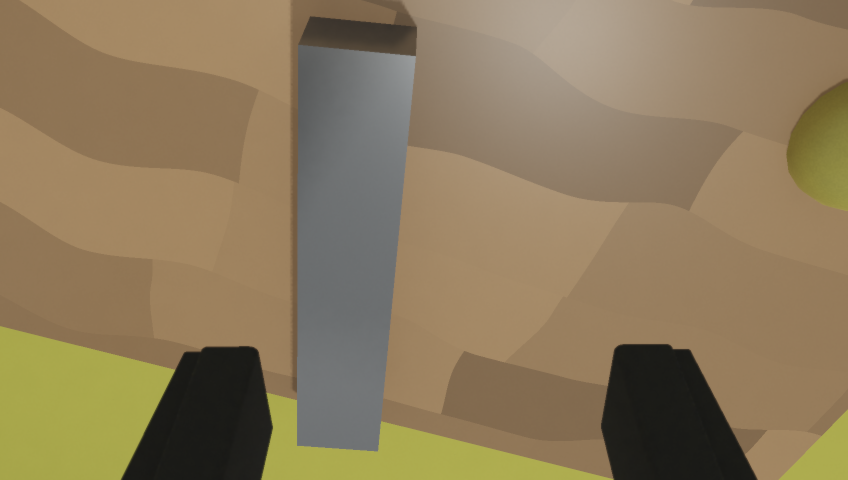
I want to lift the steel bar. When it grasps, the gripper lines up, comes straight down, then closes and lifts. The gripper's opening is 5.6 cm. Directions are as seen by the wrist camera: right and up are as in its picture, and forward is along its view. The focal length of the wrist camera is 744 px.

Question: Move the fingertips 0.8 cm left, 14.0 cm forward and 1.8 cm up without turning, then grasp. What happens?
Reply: A finger hits the steel bar on the way in.

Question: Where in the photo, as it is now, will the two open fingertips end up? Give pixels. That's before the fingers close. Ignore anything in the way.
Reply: (328, 258) and (487, 257)

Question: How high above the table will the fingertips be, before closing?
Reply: 1.0 cm
